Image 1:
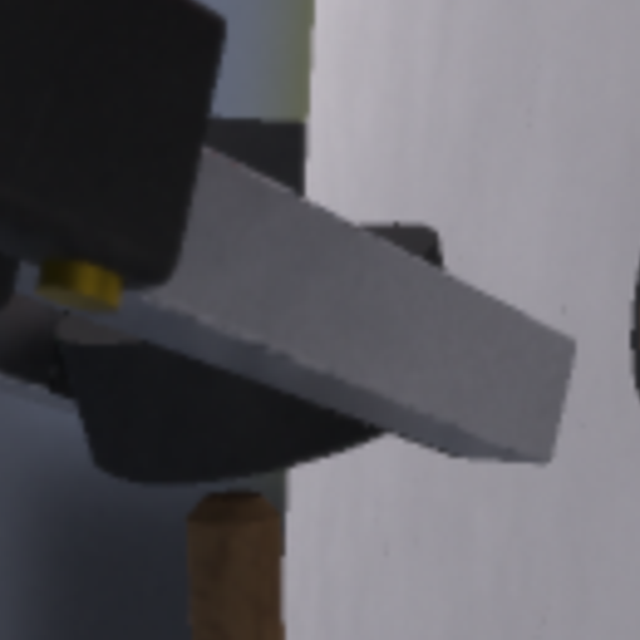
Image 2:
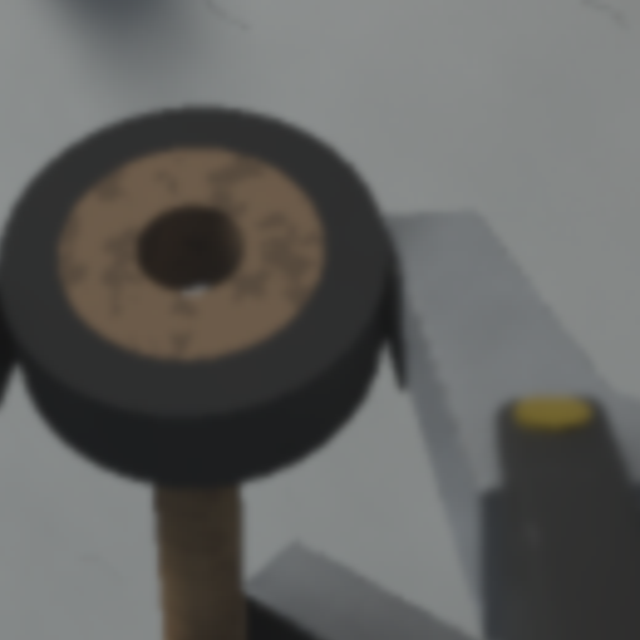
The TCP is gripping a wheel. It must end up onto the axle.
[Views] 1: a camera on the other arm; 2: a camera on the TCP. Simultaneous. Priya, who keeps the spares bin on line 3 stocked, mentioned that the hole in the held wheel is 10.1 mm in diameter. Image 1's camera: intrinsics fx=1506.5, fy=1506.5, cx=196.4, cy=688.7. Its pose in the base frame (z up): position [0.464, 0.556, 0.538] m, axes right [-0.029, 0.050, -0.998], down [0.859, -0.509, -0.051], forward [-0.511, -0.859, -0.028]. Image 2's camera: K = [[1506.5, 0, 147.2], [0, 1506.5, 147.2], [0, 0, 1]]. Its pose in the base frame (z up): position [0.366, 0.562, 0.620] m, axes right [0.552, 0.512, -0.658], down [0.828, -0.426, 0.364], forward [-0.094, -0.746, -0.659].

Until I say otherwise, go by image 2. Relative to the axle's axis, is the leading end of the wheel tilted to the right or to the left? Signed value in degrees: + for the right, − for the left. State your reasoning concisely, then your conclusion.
Leading end at (199, 330)
10 mm back along its center line: (192, 267)
If it were straight, that would be at (195, 248)
The difference has a component of 4.2 px to the left
At about 10.86 px/mm, that's 4.2 / 10.86 = 0.4 mm
Its back end leans asin(0.4 / 10) = 2° that way, so its leading end points to the right
=> +2
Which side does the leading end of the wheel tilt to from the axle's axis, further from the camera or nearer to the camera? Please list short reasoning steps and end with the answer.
Leading end at (199, 330)
10 mm back along its center line: (192, 267)
If it were straight, that would be at (195, 248)
The difference has a component of 15.9 px nearer to the camera
At about 6.73 px/mm, that's 15.9 / 6.73 = 2.4 mm
Its back end leans asin(2.4 / 10) = 14° that way, so its leading end points further from the camera
=> further
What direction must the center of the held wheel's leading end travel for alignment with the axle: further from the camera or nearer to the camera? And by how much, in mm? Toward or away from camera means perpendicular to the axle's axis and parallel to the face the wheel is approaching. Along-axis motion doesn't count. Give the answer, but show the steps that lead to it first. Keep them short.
Image 2: leading end at (199, 330), axle at (193, 419)
Image 1: leading end at (275, 416), axle at (232, 495)
Let g be the gap along the axis, d the offset away from image 2's camera, and s the offset to the right in image 2
s ≈ 1.0 mm
In image 2 it looks 8.4 mm out along the axis: 0.72 g + 0.7 d = 8.4
In image 1 it looks 7.2 mm out along the axis: 0.98 g + 0.12 d - 0.13 s = 7.2
Solving: g = 6.9 mm, d = 4.9 mm
=> 4.9 mm nearer
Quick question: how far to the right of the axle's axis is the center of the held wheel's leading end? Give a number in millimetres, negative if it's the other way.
+1.0
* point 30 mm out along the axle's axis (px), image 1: (219, 155)
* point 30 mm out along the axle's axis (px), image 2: (180, 163)
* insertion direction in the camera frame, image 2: [0.05, 0.83, 0.56]
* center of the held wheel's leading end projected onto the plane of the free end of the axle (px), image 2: (201, 383)
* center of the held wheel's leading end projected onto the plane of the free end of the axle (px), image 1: (277, 488)
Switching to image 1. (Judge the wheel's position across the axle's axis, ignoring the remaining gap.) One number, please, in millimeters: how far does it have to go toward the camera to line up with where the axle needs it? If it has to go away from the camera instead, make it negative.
+2.7 mm
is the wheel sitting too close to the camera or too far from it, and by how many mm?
too far from the camera, 2.7 mm
